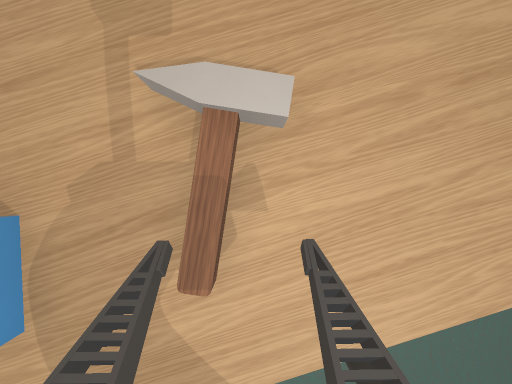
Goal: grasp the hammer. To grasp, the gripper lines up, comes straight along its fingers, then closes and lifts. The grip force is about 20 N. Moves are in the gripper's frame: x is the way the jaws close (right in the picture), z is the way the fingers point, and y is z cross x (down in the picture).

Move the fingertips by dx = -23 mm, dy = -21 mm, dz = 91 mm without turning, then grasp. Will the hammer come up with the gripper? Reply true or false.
false

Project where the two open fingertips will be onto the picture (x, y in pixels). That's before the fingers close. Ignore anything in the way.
(164, 124) and (257, 123)

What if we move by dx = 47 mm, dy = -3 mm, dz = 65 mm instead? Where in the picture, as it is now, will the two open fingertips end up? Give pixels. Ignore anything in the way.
(255, 163) and (350, 163)

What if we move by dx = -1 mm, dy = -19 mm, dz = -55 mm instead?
(103, 371) and (334, 368)

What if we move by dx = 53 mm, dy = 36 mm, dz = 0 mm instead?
(265, 271) and (371, 270)

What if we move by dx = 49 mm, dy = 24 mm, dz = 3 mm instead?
(259, 259) and (370, 258)
